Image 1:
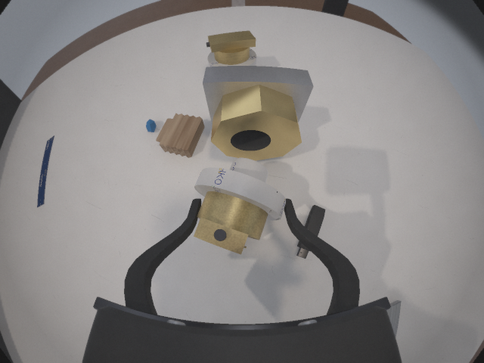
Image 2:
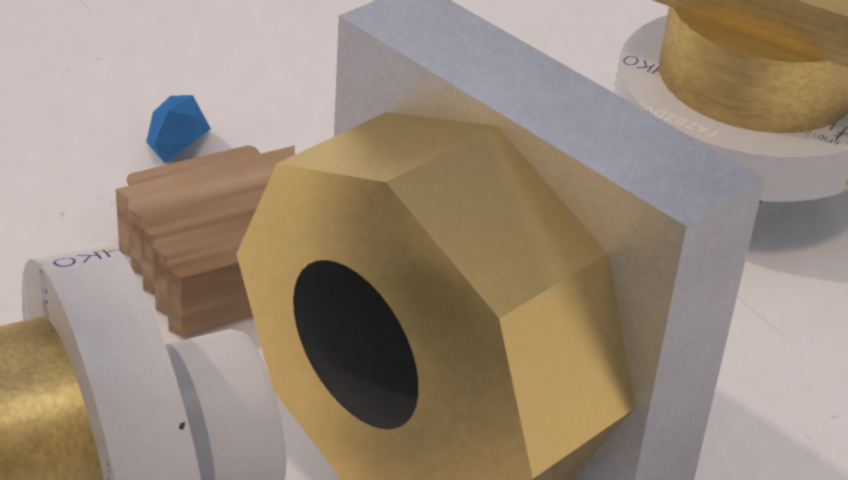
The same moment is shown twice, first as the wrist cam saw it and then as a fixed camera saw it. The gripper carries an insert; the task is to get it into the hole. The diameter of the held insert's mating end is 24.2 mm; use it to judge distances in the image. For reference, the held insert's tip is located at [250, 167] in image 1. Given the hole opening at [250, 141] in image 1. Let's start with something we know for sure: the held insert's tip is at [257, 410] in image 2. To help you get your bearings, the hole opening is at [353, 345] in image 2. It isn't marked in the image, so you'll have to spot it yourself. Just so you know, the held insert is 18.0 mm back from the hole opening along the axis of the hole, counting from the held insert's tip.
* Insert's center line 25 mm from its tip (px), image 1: [237, 203]
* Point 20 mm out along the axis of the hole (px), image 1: [251, 168]
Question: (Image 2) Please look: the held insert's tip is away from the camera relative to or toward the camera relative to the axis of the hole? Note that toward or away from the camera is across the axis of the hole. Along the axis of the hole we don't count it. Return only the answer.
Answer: Away
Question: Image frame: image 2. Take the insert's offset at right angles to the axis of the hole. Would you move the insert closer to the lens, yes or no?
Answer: Yes
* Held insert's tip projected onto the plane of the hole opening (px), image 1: [250, 143]
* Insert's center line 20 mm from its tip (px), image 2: [118, 446]
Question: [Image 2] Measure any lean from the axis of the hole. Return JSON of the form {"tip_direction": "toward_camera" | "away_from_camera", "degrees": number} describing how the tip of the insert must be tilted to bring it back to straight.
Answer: {"tip_direction": "away_from_camera", "degrees": 13}
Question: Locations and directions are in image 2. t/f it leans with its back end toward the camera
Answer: false
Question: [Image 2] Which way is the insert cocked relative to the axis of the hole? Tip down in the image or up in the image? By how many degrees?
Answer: 15 degrees down
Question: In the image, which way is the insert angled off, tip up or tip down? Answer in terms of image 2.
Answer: Tip down
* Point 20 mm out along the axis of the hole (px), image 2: [247, 406]
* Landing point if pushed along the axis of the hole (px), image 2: [352, 356]
